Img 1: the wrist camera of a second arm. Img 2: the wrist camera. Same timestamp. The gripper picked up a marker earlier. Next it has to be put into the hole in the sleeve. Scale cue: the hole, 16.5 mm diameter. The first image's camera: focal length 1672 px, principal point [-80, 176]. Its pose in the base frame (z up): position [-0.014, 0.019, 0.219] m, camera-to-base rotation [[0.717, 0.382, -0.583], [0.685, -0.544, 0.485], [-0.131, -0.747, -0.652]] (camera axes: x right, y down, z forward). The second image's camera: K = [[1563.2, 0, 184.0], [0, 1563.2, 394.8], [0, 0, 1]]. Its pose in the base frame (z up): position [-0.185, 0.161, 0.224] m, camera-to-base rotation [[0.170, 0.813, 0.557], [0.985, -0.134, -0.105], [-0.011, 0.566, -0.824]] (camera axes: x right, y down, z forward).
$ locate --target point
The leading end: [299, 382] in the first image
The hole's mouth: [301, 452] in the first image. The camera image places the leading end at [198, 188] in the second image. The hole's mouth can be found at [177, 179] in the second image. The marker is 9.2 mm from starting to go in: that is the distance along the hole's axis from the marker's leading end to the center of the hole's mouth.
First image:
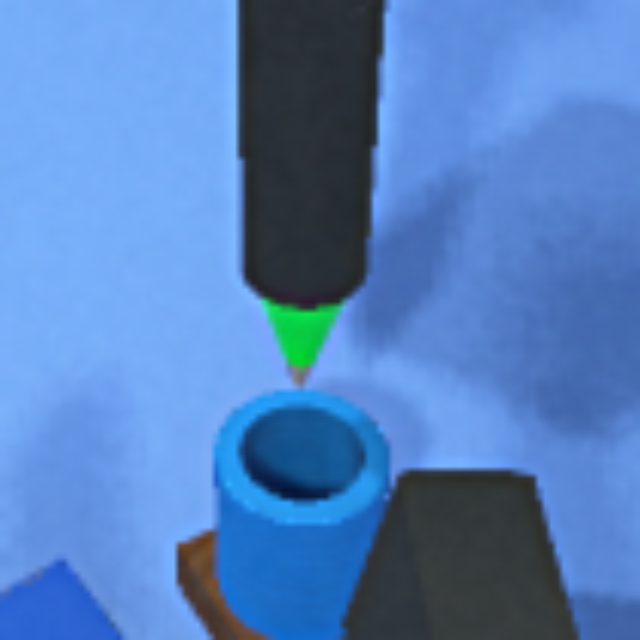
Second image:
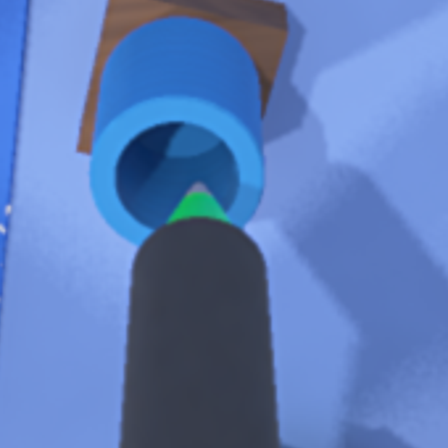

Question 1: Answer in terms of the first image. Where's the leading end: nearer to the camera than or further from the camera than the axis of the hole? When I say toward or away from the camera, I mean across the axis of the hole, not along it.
further
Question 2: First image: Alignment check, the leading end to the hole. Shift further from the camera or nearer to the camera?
nearer
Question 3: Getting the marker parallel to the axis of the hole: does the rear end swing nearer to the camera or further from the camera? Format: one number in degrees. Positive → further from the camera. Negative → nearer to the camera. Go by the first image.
-0.1
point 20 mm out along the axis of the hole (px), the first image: [304, 351]
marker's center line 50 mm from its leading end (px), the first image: [309, 86]
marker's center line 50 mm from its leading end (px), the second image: [199, 421]
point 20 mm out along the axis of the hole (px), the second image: [174, 254]
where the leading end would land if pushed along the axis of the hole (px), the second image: [199, 156]
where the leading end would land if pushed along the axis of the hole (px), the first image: [298, 427]
